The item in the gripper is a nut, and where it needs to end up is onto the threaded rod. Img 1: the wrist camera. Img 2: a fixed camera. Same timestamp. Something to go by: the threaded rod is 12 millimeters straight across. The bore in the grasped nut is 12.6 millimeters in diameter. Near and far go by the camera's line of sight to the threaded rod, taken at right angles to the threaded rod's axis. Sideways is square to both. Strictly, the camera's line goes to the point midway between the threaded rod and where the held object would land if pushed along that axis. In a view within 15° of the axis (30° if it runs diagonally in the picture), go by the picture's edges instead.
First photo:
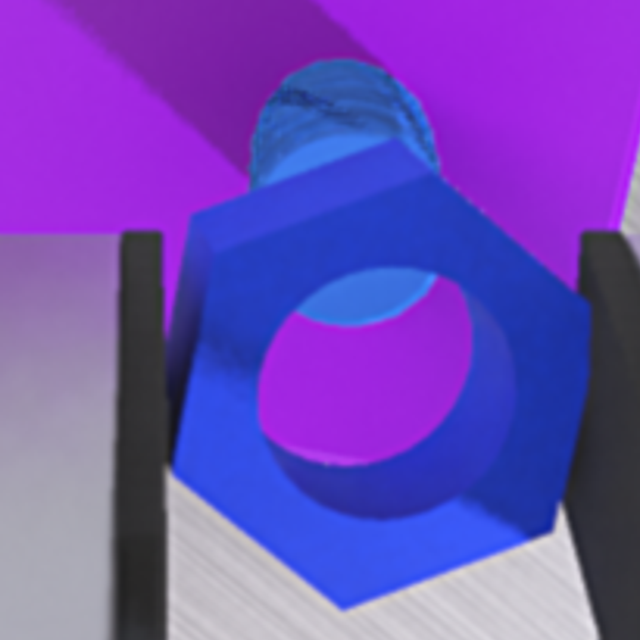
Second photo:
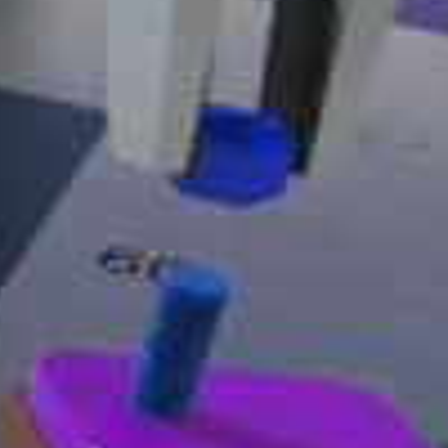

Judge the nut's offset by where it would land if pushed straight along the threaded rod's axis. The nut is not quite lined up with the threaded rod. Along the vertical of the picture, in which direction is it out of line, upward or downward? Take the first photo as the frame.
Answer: Downward
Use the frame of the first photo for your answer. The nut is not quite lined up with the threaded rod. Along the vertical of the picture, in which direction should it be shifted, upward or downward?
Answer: Upward
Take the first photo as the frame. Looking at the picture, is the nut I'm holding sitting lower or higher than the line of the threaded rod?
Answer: lower
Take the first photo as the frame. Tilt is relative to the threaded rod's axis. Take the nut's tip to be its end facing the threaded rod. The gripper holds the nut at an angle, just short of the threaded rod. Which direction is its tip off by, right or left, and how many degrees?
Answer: Left, 9 degrees
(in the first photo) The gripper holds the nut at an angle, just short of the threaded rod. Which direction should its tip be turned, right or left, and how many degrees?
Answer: Right, 9 degrees
